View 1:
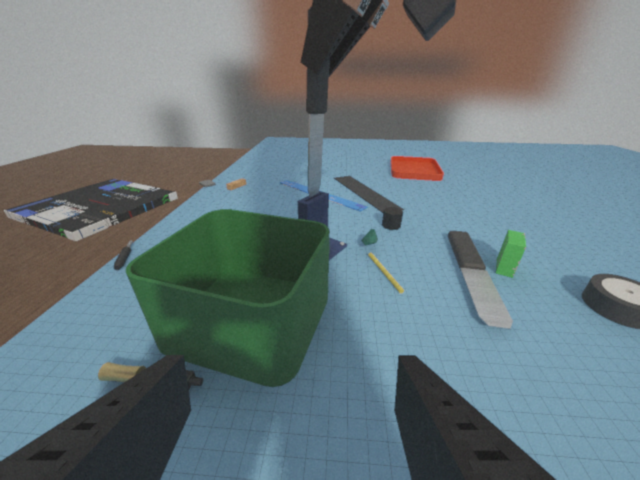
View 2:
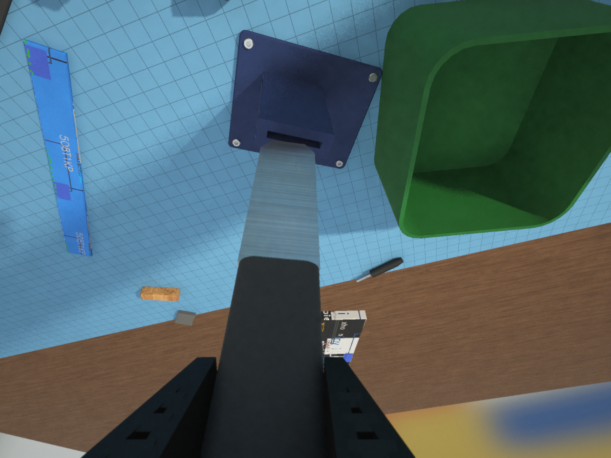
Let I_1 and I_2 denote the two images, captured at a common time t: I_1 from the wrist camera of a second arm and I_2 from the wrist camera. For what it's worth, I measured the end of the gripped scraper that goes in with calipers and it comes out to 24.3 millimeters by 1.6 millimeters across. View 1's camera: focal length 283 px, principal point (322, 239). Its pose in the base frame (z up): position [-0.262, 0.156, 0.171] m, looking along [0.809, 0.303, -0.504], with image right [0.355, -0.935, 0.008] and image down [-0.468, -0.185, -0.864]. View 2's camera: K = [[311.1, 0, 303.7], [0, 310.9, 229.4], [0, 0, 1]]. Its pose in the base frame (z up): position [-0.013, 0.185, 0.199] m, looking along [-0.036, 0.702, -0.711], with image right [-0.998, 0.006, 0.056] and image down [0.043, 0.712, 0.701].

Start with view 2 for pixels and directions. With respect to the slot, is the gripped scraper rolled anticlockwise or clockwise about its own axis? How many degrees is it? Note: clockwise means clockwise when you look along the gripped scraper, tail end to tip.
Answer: 6.9 deg anticlockwise
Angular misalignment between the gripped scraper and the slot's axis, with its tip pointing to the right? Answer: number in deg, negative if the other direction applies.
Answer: 3.2
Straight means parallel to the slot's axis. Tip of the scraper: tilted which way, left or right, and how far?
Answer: 3.2° to the right
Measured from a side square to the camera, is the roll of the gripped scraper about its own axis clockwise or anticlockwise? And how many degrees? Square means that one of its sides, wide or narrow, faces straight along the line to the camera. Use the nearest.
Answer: 1.9 deg clockwise
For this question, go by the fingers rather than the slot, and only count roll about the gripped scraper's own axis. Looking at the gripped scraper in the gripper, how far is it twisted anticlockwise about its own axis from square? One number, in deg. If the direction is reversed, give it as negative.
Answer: -7.8
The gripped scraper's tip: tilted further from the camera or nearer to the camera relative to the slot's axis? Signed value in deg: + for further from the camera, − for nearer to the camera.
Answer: 1.1
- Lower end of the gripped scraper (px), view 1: (314, 194)
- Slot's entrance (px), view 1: (313, 197)
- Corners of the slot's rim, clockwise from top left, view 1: (303, 200), (319, 192), (322, 193), (306, 201)
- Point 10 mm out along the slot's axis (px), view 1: (313, 187)
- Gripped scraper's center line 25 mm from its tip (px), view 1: (314, 170)
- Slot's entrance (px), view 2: (294, 140)
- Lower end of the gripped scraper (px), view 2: (288, 143)
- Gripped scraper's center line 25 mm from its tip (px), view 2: (286, 172)
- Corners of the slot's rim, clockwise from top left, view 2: (267, 130), (322, 142), (320, 148), (266, 137)
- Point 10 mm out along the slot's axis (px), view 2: (295, 151)
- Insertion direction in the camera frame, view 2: [-0.06, -0.70, 0.71]
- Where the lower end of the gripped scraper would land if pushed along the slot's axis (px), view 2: (288, 141)
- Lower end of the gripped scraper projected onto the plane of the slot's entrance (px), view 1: (314, 196)
